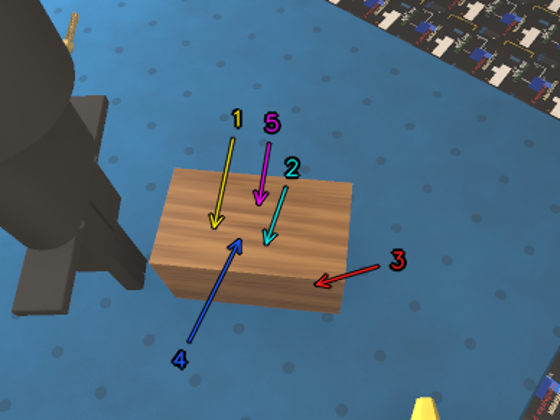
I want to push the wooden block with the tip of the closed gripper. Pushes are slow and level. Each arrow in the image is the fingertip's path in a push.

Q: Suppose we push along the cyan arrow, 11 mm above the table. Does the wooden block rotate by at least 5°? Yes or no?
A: No
